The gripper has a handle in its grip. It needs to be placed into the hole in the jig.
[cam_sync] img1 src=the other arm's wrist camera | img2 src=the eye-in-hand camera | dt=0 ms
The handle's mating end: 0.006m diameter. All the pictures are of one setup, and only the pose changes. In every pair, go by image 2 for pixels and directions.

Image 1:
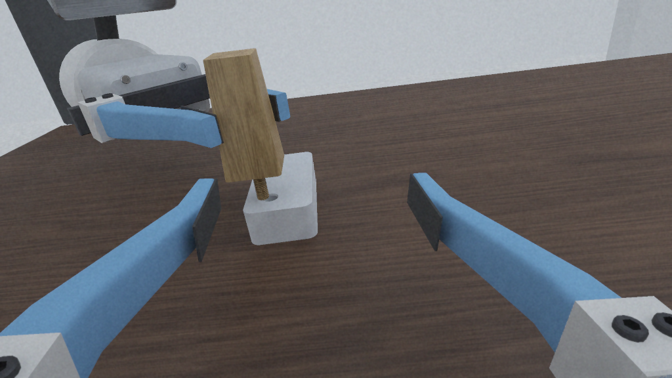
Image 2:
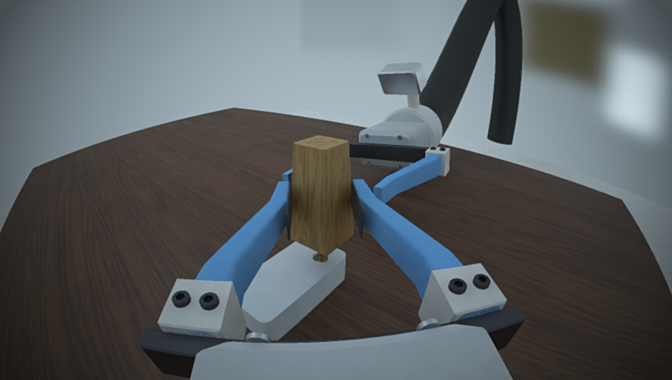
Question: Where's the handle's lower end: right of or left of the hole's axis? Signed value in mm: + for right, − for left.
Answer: 2.4
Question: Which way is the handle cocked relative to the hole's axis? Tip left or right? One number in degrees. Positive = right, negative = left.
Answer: 0

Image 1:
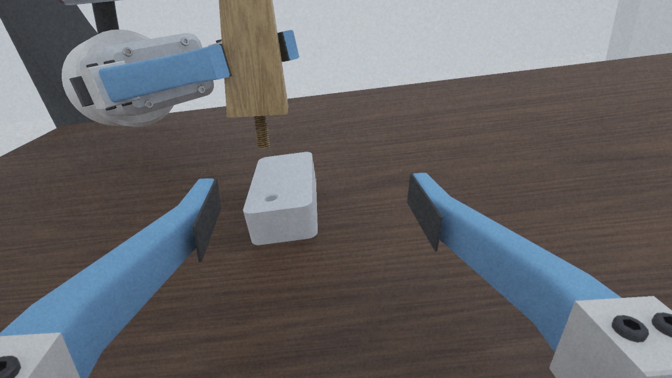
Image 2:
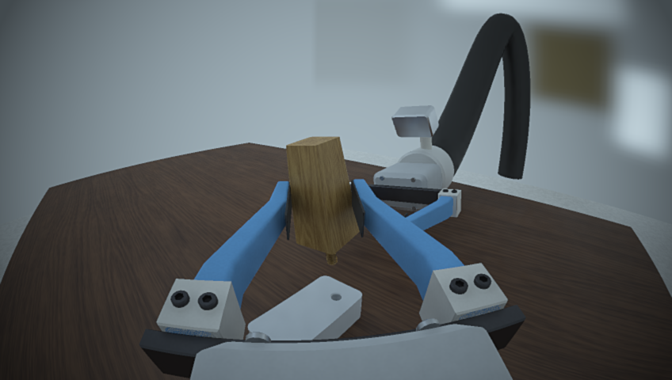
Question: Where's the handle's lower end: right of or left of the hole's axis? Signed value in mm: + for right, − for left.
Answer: -2.5
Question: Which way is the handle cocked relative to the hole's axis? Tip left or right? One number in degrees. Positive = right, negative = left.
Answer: 8

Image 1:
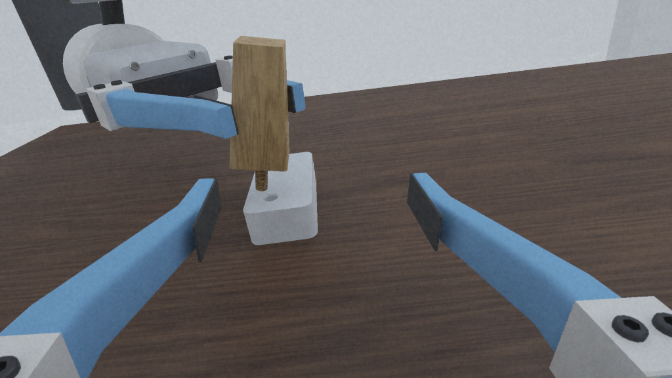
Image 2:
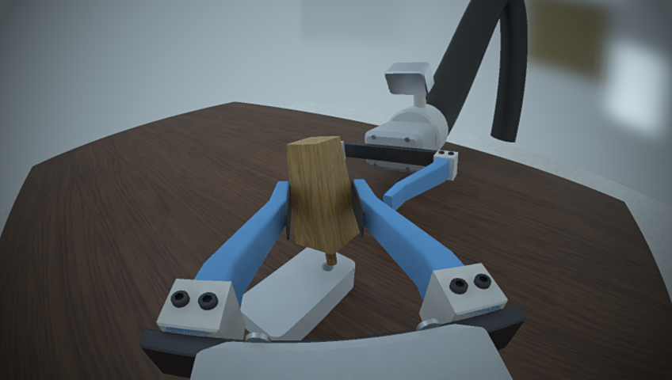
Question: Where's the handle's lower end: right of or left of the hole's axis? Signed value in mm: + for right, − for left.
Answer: 2.3
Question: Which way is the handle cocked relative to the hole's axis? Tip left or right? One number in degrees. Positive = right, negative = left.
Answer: 8

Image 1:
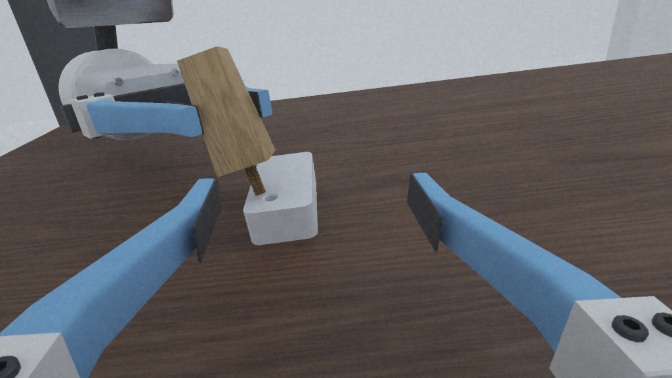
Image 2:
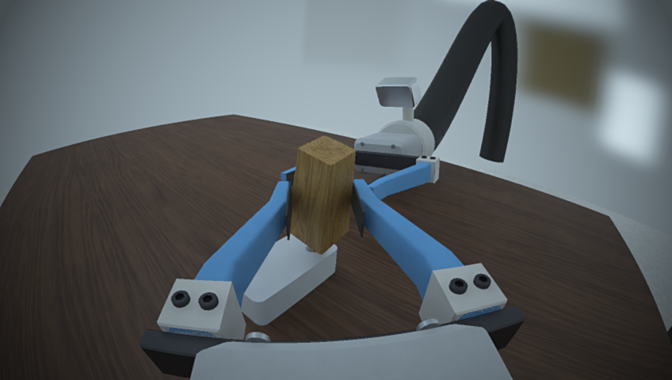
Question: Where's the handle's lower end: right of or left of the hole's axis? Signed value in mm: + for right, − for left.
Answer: 2.8
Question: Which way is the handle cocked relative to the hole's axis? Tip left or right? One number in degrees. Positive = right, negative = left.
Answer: -2
